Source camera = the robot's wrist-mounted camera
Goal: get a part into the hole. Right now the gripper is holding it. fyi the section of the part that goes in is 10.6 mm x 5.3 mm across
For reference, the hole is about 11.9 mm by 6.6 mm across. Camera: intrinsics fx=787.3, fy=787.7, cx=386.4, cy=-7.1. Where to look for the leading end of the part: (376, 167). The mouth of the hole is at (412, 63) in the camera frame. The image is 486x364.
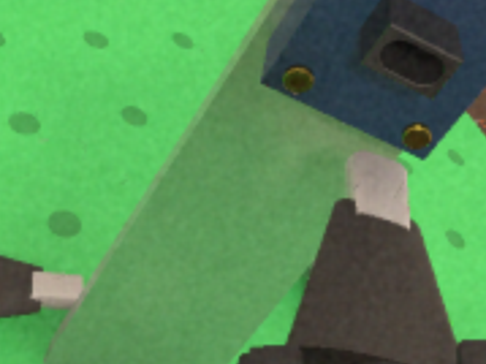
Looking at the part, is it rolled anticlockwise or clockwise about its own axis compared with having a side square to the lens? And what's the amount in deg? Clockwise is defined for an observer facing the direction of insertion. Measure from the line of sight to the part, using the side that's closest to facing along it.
clockwise, 26.4 degrees

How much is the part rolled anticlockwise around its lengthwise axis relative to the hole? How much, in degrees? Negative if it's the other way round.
6.5

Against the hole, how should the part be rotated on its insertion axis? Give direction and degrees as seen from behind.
Clockwise 6.5°

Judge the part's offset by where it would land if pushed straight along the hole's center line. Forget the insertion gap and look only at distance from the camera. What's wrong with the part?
Too far from the camera.

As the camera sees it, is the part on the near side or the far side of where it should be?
the far side
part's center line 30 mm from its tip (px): (380, 320)
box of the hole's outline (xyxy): [379, 40, 444, 86]
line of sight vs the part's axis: 41.9 degrees
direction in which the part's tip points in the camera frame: [-0.03, -0.49, 0.87]
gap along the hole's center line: 11 mm
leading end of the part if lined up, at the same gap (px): (416, 103)
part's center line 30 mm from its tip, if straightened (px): (380, 320)
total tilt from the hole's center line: 0.0 degrees
